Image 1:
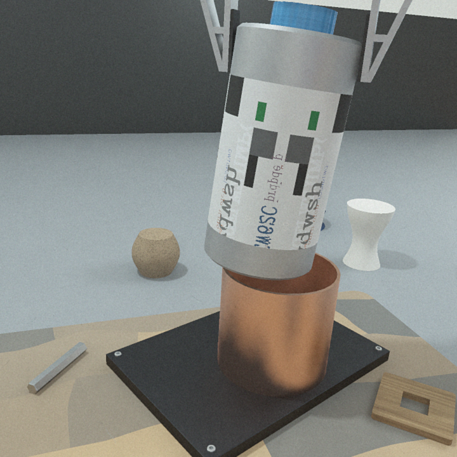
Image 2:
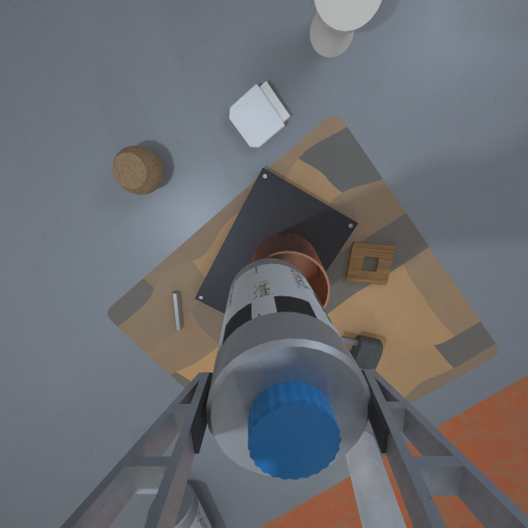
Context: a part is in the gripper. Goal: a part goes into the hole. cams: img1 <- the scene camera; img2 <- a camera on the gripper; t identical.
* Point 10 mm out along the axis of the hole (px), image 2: [287, 297]
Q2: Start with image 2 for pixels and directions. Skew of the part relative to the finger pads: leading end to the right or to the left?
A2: Left
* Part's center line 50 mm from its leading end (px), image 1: [273, 174]
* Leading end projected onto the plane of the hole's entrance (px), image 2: [269, 294]
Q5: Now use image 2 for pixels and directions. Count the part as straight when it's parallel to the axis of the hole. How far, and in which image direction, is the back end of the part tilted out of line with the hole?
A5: 5° to the right
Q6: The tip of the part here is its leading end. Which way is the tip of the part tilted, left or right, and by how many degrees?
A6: Left, 5 degrees
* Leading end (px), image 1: [257, 256]
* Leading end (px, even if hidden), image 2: [269, 296]
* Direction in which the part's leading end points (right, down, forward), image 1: [-0.16, 0.93, 0.33]
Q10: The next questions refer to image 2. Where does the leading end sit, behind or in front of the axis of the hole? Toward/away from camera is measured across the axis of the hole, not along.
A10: Behind
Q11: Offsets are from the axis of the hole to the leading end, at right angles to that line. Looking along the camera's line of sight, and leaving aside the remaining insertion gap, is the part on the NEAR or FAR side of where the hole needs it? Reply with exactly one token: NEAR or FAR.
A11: FAR
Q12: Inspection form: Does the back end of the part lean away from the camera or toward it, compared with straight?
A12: The back end leans 3° toward the camera.
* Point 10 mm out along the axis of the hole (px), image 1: [282, 251]
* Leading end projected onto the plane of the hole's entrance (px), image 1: [256, 263]
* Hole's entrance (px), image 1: [281, 266]
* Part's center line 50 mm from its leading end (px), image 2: [274, 325]
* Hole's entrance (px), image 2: [287, 291]
